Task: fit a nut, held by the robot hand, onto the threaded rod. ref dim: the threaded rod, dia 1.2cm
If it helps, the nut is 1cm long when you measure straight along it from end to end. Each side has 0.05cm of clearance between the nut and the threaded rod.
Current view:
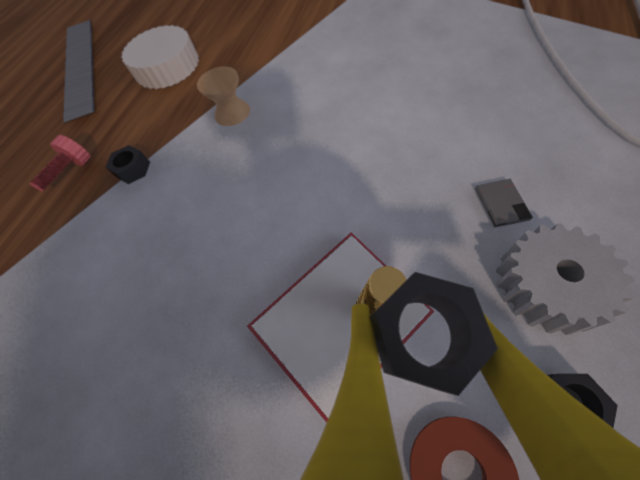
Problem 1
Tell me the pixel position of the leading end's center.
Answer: (419, 333)

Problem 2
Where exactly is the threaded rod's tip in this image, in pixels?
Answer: (388, 284)

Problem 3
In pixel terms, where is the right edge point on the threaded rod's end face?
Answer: (408, 284)

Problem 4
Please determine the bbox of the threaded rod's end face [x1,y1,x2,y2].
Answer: [369, 265, 408, 304]

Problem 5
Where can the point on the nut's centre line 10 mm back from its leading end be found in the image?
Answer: (434, 329)

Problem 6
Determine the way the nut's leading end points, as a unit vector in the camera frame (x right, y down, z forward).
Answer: [0.01, 0.35, 0.94]

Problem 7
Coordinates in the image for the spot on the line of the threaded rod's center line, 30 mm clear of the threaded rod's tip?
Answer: (416, 253)

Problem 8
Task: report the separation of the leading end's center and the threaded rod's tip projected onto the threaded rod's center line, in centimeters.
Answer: 2.32 cm

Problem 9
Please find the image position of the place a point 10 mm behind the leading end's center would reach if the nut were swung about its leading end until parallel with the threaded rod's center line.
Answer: (434, 329)

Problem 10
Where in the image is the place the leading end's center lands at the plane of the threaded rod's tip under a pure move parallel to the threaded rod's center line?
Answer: (396, 340)

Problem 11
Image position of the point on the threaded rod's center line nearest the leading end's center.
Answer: (408, 262)

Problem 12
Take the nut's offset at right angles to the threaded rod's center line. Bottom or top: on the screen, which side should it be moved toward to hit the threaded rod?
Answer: top

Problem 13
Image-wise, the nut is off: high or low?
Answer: Low
